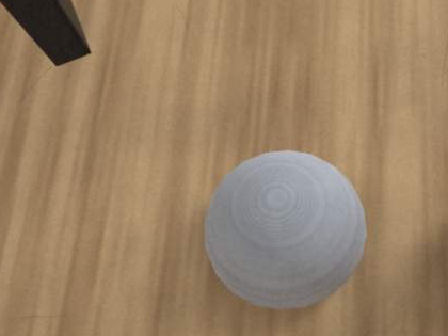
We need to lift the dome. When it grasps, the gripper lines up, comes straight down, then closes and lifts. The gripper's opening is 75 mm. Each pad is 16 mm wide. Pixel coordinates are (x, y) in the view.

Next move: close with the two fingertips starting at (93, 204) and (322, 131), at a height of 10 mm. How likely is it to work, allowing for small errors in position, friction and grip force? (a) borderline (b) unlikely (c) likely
b
